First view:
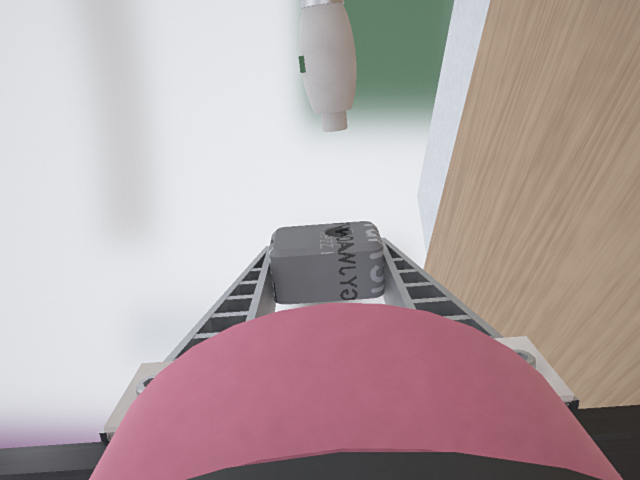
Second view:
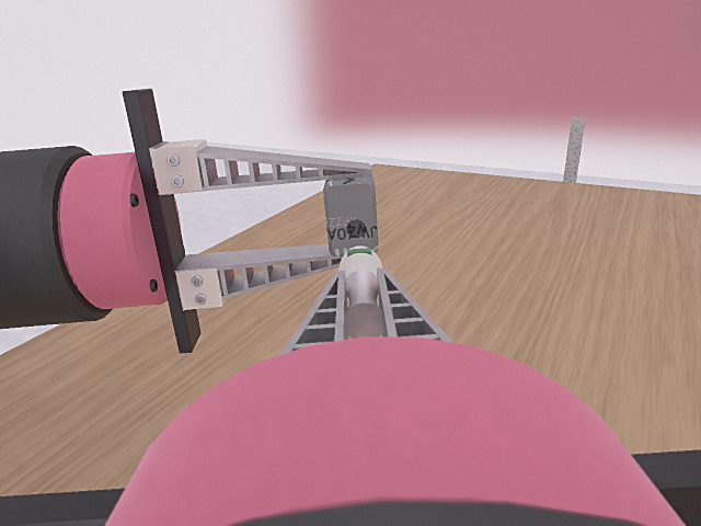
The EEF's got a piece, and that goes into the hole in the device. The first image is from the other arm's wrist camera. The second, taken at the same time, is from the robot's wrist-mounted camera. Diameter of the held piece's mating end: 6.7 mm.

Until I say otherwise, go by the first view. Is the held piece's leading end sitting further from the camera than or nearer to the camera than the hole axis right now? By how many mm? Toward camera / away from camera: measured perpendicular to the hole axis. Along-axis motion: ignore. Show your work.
The first view: tip at (335, 129), hole at (338, 231)
The second view: tip at (359, 255), hole at (356, 229)
Let g be the gap along the axis, d the offset away from the first view's camera, and s the offset to the right in the first view
s ≈ 0.7 mm
In the first view it looks 27.0 mm out along the axis: 0.93 g + 0.36 d = 27.0
In the second view it looks 1.4 mm across the axis (right is positive): 1.0 d + 0.06 s = 1.4
Solving: g = 28.5 mm, d = 1.4 mm
=> 1.4 mm further

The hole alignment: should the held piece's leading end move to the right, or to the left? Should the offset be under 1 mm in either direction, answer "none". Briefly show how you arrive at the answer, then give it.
Tip at (335, 129), hole at (338, 231)
Gap along the axis ≈ 28.5 mm
Pushed straight in, it lands at (340, 229)
Its miss has a component of 2.5 px to the right
Scale that way ≈ 3.48 px/mm
Offset = 2.5 / 3.48 = 0.7 mm
=> none

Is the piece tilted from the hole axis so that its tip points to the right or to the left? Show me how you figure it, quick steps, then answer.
Tip at (335, 129)
20 mm back along its center line: (327, 49)
If it were straight, that would be at (330, 49)
The difference has a component of 3.2 px to the left
At about 3.99 px/mm, that's 3.2 / 3.99 = 0.8 mm
Its tail end leans asin(0.8 / 20) = 2° that way, so its tip points to the right
=> right

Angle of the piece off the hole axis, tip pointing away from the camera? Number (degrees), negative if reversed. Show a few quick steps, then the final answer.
If it were straight, the piece would be seen about 81° from end-on
It's seen about 82° from end-on
Its tail end leans 82 - 81 = 1° further from the camera, so its tip points nearer to the camera
=> -1
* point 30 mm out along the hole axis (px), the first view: (332, 124)
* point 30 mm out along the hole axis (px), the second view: (355, 255)
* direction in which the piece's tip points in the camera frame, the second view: [-0.01, -0.32, 0.95]
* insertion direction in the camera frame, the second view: [0.02, -0.35, 0.93]
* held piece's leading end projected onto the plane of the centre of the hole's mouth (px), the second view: (359, 231)
